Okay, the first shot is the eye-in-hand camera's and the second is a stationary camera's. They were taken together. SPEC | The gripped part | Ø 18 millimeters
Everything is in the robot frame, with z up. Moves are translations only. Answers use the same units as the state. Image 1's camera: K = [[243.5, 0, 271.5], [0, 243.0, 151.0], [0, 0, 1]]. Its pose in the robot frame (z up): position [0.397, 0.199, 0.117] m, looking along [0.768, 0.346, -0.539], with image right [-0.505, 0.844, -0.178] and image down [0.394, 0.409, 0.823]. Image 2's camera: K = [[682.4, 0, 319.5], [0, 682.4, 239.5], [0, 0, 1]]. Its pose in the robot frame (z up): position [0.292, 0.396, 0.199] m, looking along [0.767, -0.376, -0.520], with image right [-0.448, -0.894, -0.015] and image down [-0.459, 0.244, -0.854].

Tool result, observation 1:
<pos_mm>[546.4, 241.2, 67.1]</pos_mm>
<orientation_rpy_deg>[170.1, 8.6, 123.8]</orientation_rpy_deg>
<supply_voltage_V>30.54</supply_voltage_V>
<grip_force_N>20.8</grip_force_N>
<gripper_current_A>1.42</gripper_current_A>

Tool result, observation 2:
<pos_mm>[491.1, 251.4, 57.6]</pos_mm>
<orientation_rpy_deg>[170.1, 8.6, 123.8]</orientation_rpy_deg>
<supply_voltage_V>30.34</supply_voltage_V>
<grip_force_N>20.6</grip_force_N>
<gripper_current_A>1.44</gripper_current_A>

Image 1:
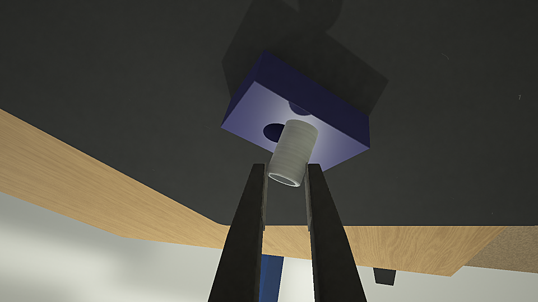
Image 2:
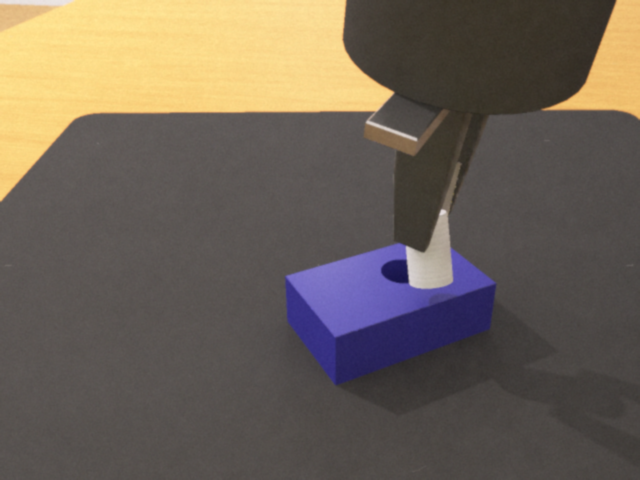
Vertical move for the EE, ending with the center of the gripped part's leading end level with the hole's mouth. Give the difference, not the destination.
[0.0, 0.0, -9.3]
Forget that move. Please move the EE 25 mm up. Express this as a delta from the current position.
[0.0, 0.0, 25.0]
